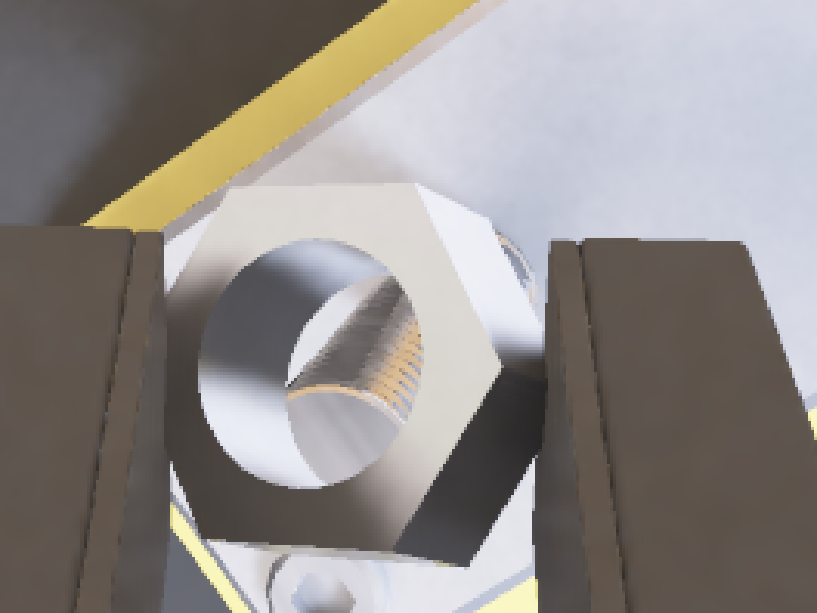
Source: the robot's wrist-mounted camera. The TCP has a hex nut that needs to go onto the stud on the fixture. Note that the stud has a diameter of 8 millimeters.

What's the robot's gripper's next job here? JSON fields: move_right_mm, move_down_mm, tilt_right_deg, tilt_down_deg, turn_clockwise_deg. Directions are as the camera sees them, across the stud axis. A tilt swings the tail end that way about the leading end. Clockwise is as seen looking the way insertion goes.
{"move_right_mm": -4.5, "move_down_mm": 7.4, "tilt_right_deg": 15, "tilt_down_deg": 23, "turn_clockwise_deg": 0}
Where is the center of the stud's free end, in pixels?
[333, 473]
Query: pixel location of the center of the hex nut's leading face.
[390, 389]
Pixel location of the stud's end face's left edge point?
[247, 462]
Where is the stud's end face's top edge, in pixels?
[335, 387]
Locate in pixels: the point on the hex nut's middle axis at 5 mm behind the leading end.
[330, 369]
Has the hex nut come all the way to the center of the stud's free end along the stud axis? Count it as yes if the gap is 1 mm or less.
no
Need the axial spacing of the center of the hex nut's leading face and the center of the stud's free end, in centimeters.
1.0 cm
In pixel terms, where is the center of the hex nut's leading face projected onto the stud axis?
[270, 559]
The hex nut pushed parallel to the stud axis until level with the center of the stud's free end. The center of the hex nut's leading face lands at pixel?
[443, 317]
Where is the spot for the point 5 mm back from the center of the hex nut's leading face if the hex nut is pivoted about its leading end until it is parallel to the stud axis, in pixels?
[360, 429]
